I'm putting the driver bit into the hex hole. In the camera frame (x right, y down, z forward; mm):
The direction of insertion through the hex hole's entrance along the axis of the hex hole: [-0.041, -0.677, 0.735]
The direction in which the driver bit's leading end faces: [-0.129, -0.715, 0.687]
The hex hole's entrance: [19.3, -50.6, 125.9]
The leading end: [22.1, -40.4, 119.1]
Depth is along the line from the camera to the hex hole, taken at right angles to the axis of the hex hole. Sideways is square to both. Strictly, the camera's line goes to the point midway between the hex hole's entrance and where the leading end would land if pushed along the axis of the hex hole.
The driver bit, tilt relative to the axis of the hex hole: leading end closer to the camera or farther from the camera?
Closer
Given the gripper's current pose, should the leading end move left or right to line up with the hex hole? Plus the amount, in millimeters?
0.7 mm left
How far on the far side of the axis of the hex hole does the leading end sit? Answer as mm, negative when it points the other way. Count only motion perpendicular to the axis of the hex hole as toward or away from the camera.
+3.6
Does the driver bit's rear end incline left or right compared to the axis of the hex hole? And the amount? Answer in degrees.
3° right
